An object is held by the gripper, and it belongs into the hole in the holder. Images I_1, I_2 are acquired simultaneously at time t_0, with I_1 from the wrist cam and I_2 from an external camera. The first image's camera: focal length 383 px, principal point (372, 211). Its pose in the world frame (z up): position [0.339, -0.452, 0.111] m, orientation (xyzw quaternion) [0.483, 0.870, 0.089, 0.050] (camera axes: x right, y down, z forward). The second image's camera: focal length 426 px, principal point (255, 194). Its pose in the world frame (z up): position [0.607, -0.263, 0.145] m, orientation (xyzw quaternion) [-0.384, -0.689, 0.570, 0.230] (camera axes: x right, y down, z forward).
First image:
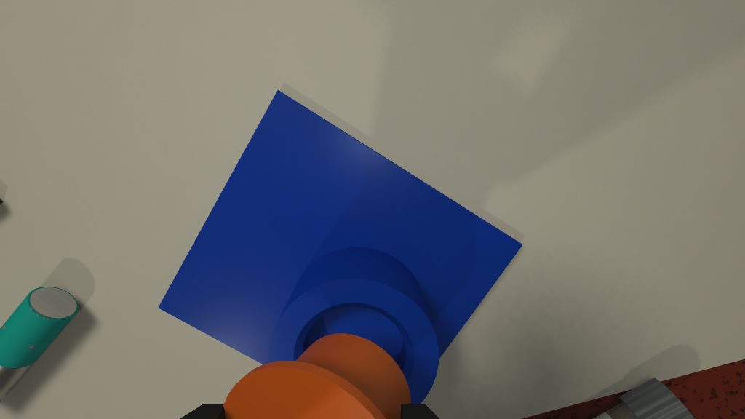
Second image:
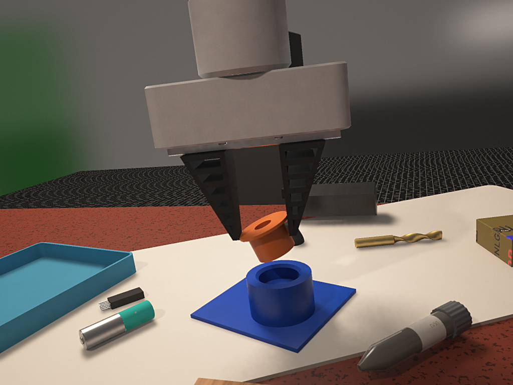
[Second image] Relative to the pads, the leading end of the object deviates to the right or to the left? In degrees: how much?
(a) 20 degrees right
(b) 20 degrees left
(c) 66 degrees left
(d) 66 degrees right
a

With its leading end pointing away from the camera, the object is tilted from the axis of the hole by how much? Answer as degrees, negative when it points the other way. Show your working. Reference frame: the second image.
Leading end at (276, 251)
20 mm back along its center line: (263, 226)
If it were straight, that would be at (273, 223)
The difference has a component of 0.3 px further from the camera
At about 0.47 px/mm, that's 0.3 / 0.47 = 0.6 mm
Its tail end leans asin(0.6 / 20) = 2° that way, so its leading end points nearer to the camera
Final answer: -2

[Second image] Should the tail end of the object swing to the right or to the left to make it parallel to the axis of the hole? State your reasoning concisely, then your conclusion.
Leading end at (276, 251)
20 mm back along its center line: (263, 226)
If it were straight, that would be at (273, 223)
The difference has a component of 10.3 px to the left
At about 1.49 px/mm, that's 10.3 / 1.49 = 6.9 mm
Its tail end leans asin(6.9 / 20) = 20° that way, so its leading end points to the right
Final answer: right

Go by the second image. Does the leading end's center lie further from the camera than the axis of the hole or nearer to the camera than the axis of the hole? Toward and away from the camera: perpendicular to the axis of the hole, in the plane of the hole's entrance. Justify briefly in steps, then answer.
The second image: leading end at (276, 251), hole at (278, 273)
The first image: leading end at (352, 389), hole at (354, 359)
Let g be the gap along the axis, d the offset away from the second image's camera, and s the offset to the right in the second image
s ≈ 0.6 mm
In the second image it looks 14.7 mm out along the axis: 0.91 g + 0.42 d = 14.7
In the first image it looks 6.4 mm out along the axis: 0.54 g - 0.83 d - 0.14 s = 6.4
Solving: g = 15.2 mm, d = 2.1 mm
Final answer: further
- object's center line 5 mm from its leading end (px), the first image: (343, 403)
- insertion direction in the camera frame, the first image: [0.00, -0.20, 0.98]
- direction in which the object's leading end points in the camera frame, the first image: [0.35, -0.19, 0.92]
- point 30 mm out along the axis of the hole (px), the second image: (273, 232)
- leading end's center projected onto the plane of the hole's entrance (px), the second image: (279, 272)
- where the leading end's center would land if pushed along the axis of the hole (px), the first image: (355, 351)

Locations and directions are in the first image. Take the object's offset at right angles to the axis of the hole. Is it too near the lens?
Yes

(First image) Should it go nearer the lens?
No
